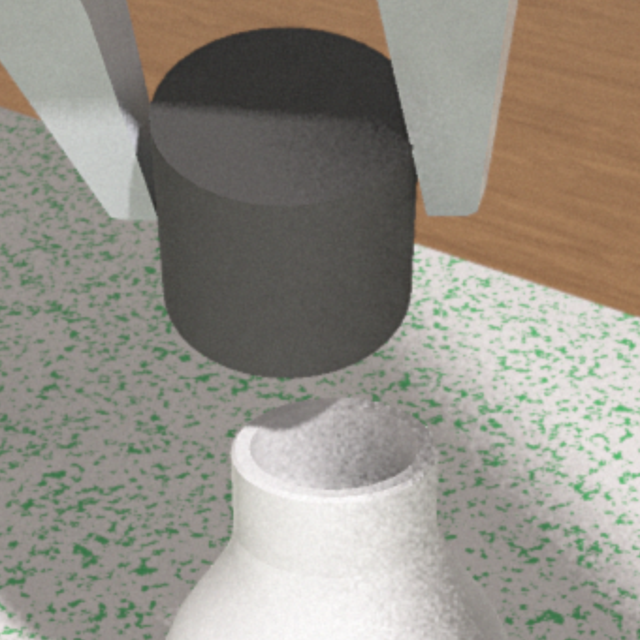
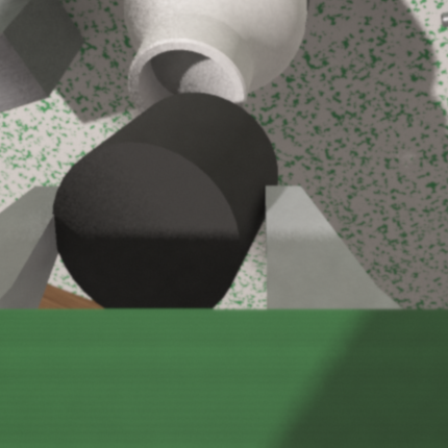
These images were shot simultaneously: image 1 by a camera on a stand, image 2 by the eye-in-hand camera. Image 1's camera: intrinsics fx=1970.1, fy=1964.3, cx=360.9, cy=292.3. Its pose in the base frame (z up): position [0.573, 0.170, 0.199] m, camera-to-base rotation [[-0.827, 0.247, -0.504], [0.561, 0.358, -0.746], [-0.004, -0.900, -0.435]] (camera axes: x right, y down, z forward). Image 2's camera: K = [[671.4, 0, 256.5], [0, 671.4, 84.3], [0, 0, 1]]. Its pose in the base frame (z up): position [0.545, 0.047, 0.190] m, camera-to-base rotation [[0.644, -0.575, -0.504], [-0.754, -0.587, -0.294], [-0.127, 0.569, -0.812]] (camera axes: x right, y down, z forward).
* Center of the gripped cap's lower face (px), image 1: (287, 287)
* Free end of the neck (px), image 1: (334, 445)
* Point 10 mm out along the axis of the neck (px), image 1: (333, 360)
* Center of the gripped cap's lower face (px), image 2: (201, 168)
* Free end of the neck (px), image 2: (186, 91)
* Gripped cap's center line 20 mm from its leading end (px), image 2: (154, 223)
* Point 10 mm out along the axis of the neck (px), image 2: (173, 126)
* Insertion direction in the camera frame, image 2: [0.13, -0.57, 0.81]
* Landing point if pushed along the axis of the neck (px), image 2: (218, 108)
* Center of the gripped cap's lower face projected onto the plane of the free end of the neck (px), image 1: (290, 424)
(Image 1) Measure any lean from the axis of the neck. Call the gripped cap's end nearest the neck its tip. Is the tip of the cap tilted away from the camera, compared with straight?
Yes
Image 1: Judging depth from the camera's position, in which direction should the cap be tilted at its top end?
Away from the camera's position
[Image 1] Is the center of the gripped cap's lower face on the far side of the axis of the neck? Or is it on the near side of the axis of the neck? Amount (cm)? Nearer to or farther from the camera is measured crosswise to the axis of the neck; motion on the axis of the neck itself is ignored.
Far side, 0.47 cm
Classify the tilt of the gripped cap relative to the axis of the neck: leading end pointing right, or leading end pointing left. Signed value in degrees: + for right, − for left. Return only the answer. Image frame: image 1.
-1
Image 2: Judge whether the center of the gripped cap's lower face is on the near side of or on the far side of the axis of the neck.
Far side
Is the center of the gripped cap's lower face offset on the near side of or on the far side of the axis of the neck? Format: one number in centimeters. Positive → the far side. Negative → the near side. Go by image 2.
0.13
